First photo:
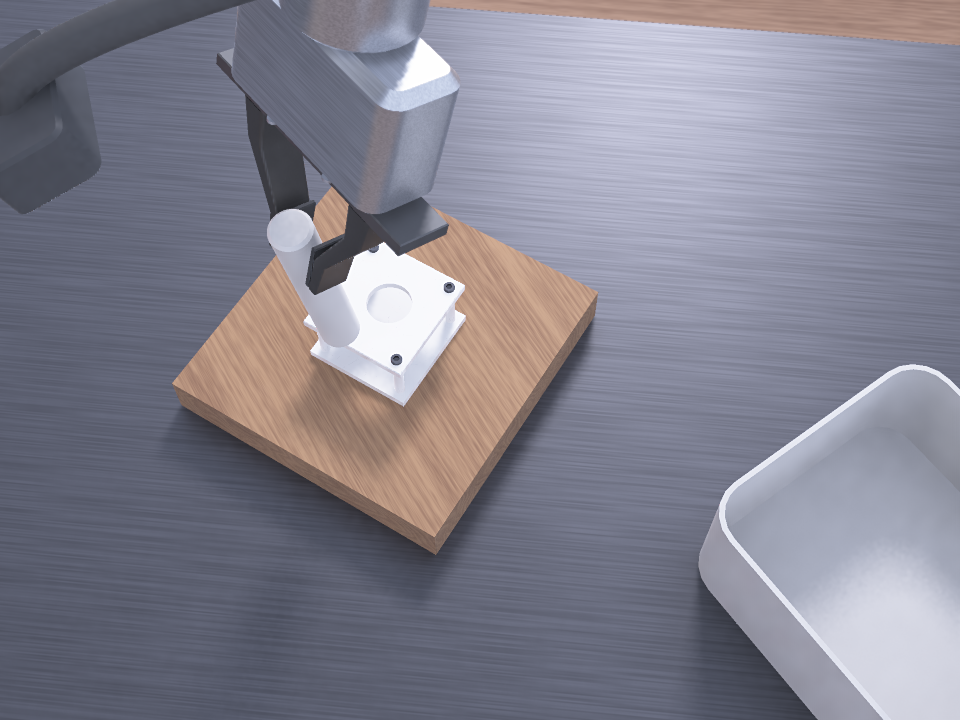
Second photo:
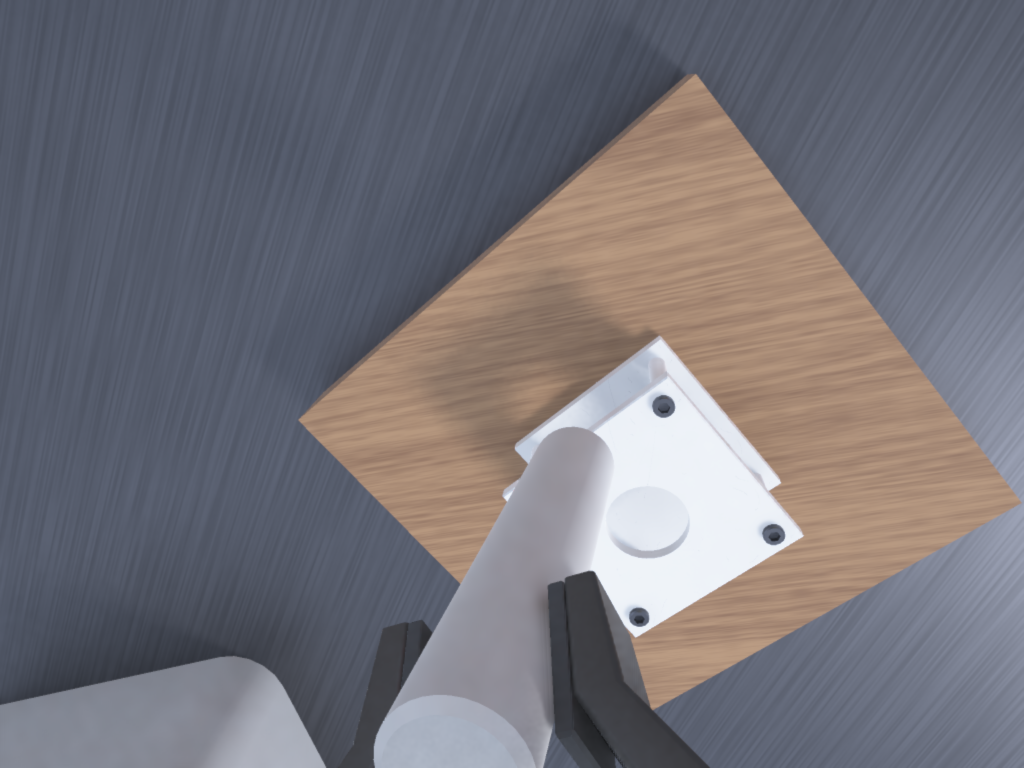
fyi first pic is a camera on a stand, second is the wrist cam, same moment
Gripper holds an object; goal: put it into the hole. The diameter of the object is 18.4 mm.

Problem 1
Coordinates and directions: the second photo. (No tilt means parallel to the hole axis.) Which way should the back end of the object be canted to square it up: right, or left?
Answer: It should be canted right.
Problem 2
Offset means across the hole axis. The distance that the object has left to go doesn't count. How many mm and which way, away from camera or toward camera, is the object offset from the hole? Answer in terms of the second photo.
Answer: 28 mm toward the camera.
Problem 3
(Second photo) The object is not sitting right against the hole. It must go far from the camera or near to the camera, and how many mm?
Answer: Far from the camera, by 28 mm.
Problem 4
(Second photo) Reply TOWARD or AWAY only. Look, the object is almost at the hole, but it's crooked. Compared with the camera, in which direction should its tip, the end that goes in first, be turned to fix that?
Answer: TOWARD
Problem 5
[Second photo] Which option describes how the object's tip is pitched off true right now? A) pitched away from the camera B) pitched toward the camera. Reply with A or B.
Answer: A
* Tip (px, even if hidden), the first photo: [340, 329]
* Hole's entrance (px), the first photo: [389, 303]
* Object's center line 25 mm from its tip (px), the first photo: [329, 308]
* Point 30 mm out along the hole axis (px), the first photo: [385, 269]
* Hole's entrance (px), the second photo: [647, 523]
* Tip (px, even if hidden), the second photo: [574, 463]
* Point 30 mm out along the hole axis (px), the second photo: [653, 591]
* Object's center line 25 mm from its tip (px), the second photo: [558, 504]
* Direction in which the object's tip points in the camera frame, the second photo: [0.21, -0.23, 0.95]
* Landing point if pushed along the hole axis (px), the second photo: [578, 427]
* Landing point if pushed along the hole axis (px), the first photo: [344, 351]
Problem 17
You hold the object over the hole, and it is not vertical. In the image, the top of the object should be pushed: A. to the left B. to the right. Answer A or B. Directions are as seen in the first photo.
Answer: B
